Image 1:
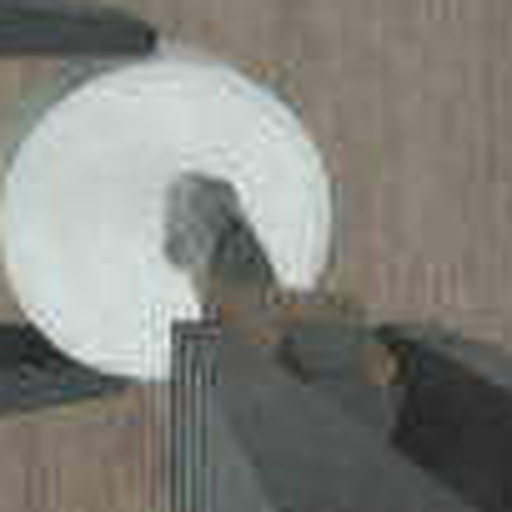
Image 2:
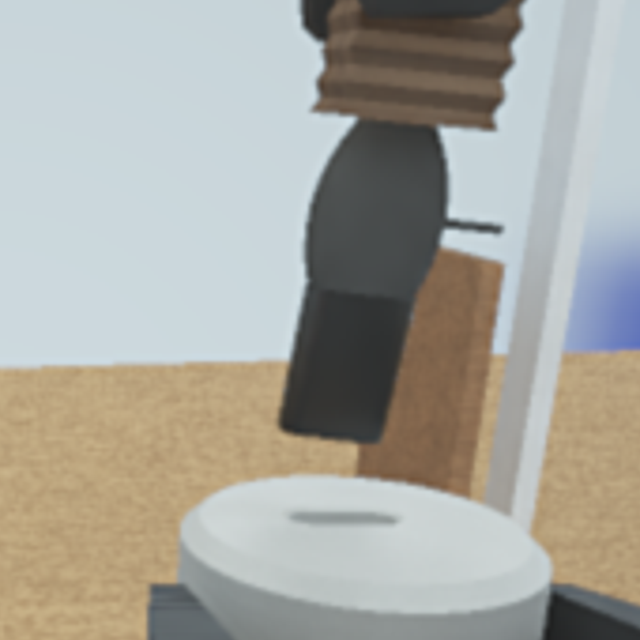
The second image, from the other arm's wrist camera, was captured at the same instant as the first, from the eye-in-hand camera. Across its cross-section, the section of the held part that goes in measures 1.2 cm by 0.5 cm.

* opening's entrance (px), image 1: (190, 222)
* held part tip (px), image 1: (207, 224)
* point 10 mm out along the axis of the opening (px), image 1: (207, 247)
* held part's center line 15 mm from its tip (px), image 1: (230, 278)
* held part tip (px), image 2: (328, 434)
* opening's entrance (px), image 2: (343, 515)
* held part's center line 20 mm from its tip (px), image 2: (368, 256)
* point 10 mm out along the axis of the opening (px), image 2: (352, 431)
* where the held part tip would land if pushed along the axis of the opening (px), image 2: (320, 515)
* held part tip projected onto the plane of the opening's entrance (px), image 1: (190, 201)
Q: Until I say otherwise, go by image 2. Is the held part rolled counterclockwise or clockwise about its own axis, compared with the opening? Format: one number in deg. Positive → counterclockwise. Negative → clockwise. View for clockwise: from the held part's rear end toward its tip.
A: -4
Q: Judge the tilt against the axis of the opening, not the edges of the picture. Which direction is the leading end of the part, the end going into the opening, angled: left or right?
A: left
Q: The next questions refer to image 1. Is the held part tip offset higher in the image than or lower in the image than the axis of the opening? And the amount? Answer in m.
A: 0.0026 m higher
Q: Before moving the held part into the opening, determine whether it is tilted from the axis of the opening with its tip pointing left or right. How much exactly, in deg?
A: 2° right
